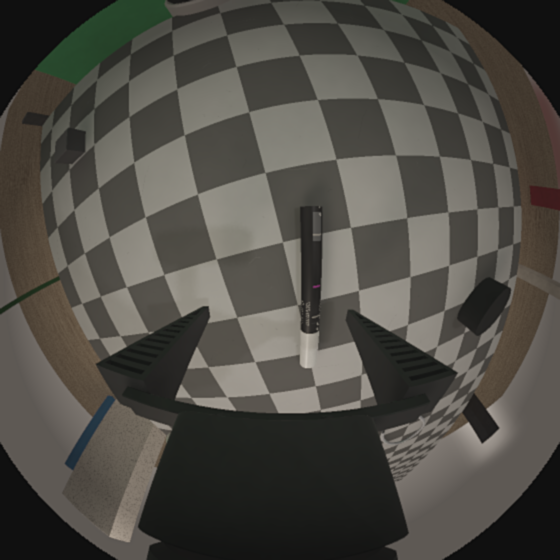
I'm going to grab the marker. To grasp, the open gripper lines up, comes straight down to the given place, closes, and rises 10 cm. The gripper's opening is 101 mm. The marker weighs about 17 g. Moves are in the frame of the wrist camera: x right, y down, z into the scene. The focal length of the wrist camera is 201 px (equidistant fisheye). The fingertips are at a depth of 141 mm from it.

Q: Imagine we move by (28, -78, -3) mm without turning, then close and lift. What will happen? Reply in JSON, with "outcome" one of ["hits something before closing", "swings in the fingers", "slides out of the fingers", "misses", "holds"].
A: {"outcome": "holds"}

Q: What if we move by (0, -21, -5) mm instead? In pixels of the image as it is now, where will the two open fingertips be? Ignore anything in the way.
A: (206, 283) and (349, 287)

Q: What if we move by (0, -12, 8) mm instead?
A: (212, 294) and (343, 297)
